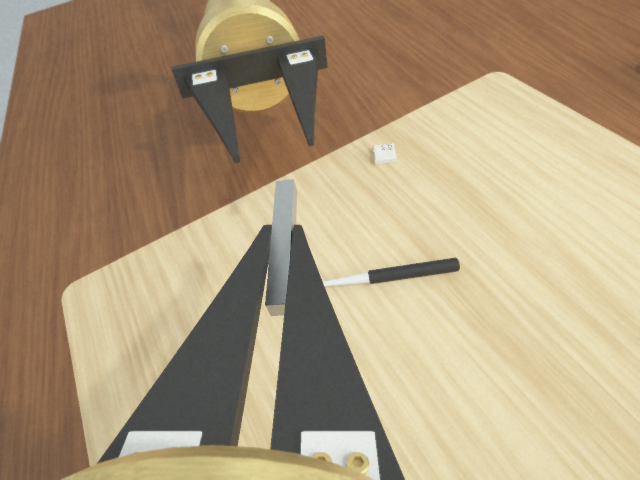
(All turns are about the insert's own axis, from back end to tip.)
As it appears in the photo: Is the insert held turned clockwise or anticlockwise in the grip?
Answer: anticlockwise
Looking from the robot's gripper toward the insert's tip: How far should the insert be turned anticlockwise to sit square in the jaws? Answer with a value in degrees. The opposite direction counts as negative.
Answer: -9
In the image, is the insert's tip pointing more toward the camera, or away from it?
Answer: away
